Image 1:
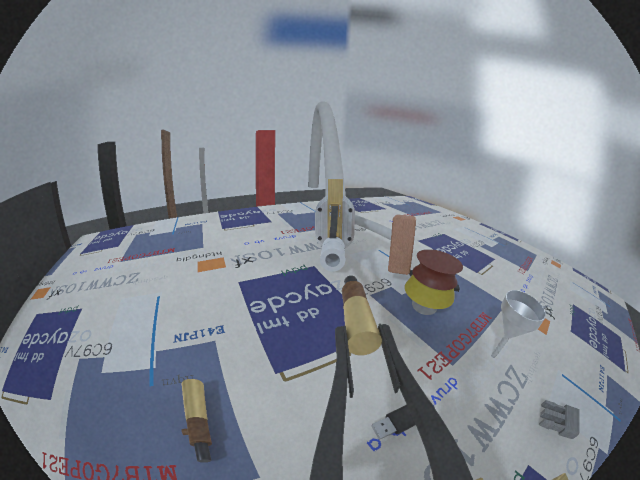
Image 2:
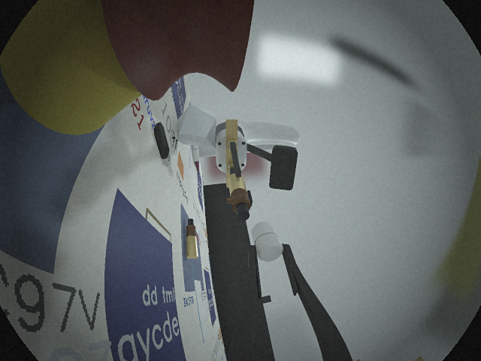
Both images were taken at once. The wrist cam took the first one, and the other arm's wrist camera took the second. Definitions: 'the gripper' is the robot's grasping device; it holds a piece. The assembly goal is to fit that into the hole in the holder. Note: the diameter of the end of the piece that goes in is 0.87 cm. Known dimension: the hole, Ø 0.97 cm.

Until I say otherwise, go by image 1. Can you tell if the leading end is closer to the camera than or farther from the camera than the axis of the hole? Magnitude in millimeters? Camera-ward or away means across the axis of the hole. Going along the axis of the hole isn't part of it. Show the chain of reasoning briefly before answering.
Image 1: leading end at [350, 280], hole at [332, 260]
Image 2: leading end at [243, 216], hole at [262, 230]
Let g be the gap along the axis, d the offset away from image 1's camera, and s the offset to the right in image 1
s ≈ 11.6 mm
In image 1 it looks 12.9 mm out along the axis: 0.43 g + 0.9 d - 0.08 s = 12.9
In image 2 it looks 14.0 mm out along the axis: 0.64 g + 0.3 d + 0.7 s = 14.0
Solving: g = 2.6 mm, d = 14.1 mm
So: 14.1 mm farther
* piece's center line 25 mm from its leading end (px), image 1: [355, 302]
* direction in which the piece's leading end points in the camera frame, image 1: [0.00, -0.35, 0.94]
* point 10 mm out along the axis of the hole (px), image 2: [259, 223]
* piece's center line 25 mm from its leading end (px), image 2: [239, 197]
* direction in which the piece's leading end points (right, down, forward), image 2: [0.11, 0.42, -0.90]
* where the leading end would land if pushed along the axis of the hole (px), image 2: [244, 218]
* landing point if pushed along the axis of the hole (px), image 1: [350, 279]
